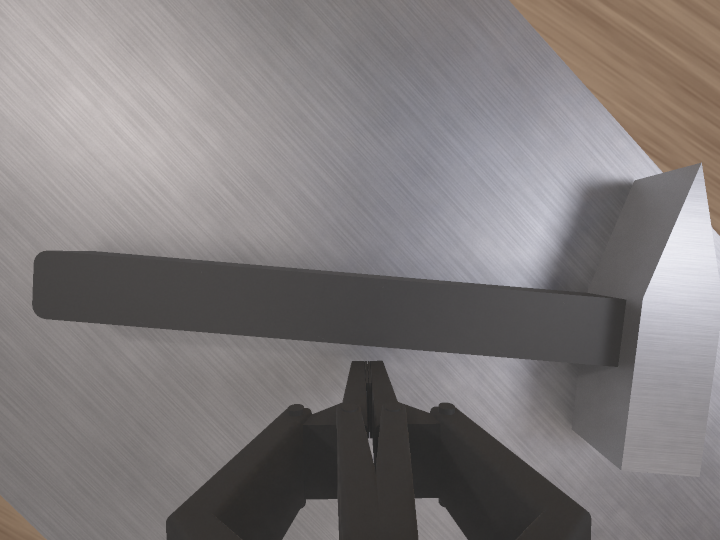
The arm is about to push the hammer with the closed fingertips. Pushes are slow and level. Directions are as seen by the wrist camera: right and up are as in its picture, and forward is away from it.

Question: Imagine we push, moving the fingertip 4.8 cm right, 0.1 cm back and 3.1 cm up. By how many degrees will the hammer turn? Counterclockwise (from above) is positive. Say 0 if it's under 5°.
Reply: -20

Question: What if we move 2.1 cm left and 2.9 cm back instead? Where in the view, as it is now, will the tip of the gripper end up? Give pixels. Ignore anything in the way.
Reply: (310, 412)
